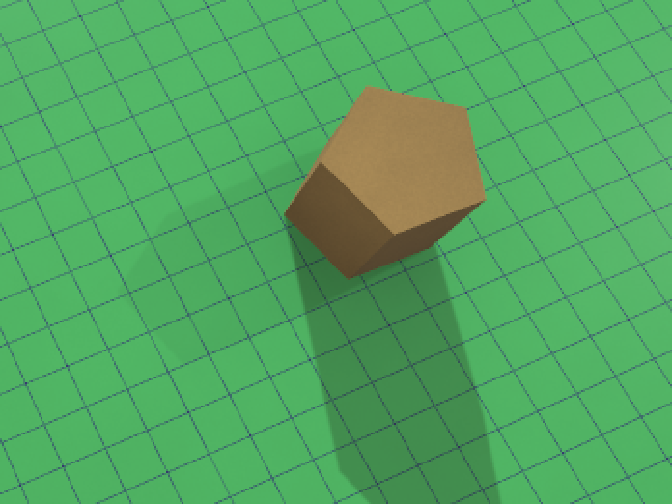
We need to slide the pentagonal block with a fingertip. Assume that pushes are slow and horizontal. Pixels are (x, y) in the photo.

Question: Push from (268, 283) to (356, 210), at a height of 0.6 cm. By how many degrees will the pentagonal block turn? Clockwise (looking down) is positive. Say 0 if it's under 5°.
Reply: 0
